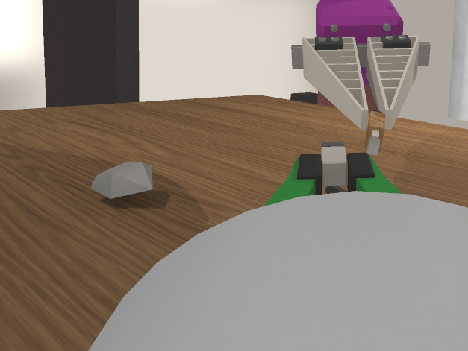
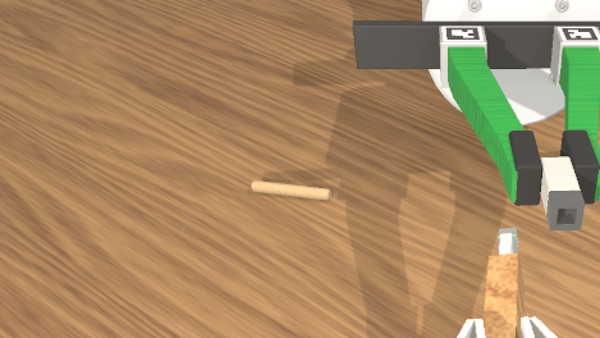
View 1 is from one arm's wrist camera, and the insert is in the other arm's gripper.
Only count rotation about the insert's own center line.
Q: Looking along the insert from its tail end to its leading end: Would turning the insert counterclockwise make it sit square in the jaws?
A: no
